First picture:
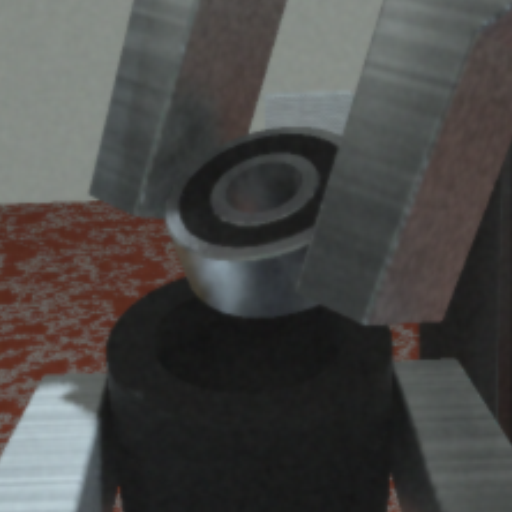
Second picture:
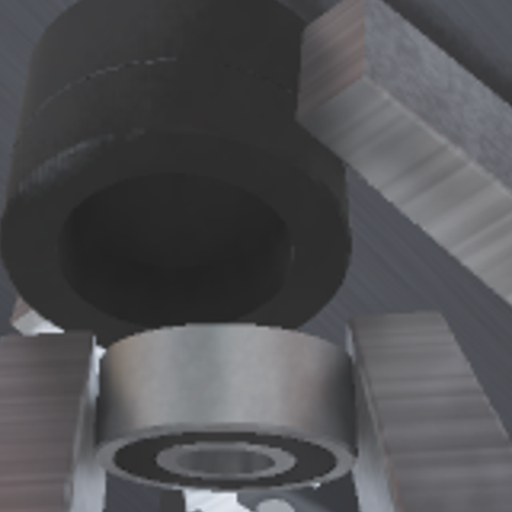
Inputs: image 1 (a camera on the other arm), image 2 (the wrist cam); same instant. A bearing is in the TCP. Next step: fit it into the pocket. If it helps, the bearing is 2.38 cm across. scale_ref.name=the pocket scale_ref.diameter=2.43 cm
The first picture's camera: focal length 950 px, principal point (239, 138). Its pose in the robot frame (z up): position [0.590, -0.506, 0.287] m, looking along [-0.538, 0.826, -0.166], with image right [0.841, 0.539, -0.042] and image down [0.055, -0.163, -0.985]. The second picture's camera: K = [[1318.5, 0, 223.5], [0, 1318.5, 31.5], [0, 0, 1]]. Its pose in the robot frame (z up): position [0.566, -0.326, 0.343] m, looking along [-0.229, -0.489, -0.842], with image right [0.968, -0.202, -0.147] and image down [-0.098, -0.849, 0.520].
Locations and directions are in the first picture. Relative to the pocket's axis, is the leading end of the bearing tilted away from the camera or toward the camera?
Away
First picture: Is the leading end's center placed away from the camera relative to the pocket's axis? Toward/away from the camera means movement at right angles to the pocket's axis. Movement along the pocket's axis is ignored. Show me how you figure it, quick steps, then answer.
The first picture: leading end at (281, 243), pocket at (248, 334)
The second picture: leading end at (226, 367), pocket at (175, 255)
Let g be the gap along the axis, d the offset away from the first picture's camera, and s the offset to the right in the first picture
s ≈ 4.4 mm
In the first picture it looks 10.4 mm out along the axis: 0.84 g + 0.55 d - 0.01 s = 10.4
In the second picture it looks 10.2 mm out along the axis: 0.76 g - 0.44 d - 0.47 s = 10.2
Solving: g = 14.4 mm, d = -3.0 mm
So: No
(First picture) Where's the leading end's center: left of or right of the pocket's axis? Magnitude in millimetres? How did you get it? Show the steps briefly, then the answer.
Leading end at (281, 243), pocket at (248, 334)
Gap along the axis ≈ 14.4 mm
Pushed straight in, it lands at (284, 346)
Its miss has a component of 35.4 px right
Scale that way ≈ 8.0 px/mm
Offset = 35.4 / 8.0 = 4.4 mm
So: Right, 4.4 mm
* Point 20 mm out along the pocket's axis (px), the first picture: (242, 190)
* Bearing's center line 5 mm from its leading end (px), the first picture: (271, 211)
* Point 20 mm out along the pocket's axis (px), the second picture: (169, 426)
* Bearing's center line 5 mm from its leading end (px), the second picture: (225, 421)
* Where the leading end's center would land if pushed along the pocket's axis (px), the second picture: (226, 249)
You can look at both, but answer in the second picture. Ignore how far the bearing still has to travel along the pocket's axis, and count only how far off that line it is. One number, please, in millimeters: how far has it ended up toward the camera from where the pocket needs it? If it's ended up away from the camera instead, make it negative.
+1.1 mm
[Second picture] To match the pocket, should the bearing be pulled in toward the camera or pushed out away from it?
Pushed out
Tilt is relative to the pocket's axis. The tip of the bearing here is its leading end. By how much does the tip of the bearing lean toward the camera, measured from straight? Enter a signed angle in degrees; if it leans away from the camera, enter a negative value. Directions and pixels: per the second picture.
18°
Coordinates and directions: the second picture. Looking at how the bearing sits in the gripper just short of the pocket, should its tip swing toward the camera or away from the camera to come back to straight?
Its tip should swing 18° away from the camera.
